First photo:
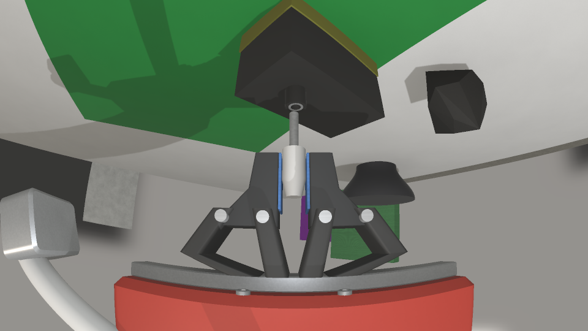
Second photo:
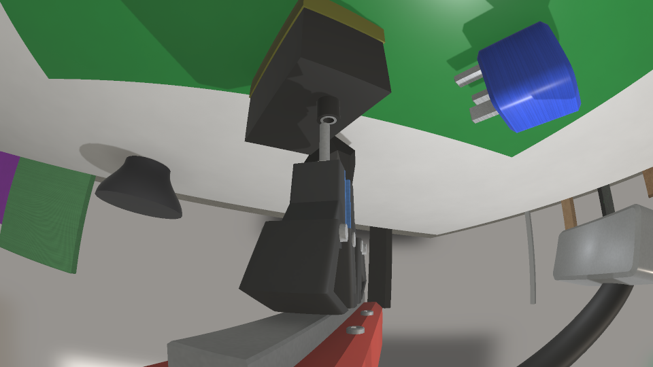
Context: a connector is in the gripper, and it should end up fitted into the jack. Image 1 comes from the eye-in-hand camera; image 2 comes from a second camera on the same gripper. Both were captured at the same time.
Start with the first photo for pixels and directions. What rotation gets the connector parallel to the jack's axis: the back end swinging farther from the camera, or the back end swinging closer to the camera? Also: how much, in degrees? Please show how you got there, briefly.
Tip at (293, 112)
30 mm back along its center line: (293, 177)
If it were straight, that would be at (294, 177)
The difference has a component of 0.2 px farther from the camera
At about 0.69 px/mm, that's 0.2 / 0.69 = 0.3 mm
Its back end leans asin(0.3 / 30) = 1° that way, so its tip points closer to the camera
Final answer: 1 degree closer

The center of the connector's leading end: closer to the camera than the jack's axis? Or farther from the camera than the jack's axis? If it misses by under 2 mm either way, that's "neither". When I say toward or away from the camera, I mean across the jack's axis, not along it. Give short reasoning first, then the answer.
The first photo: tip at (293, 112), jack at (295, 107)
The second photo: tip at (324, 124), jack at (328, 120)
Let g be the gap along the axis, d the offset away from the first photo's camera, and s the offset to the right in the first photo
s ≈ -0.8 mm
In the first photo it looks 2.4 mm out along the axis: 0.85 g + 0.53 d = 2.4
In the second photo it looks -1.5 mm across the axis (right is positive): -0.97 d + 0.22 s = -1.5
Solving: g = 2.0 mm, d = 1.4 mm
Final answer: neither
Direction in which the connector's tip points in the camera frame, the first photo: [0.00, -0.95, 0.31]
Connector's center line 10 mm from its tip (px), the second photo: (324, 146)
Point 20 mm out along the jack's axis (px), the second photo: (329, 166)
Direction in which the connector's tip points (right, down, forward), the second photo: [0.00, -0.95, 0.31]
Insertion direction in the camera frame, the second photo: [-0.01, -0.95, 0.31]
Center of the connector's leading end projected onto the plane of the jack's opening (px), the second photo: (324, 119)
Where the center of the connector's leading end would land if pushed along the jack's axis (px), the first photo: (293, 108)
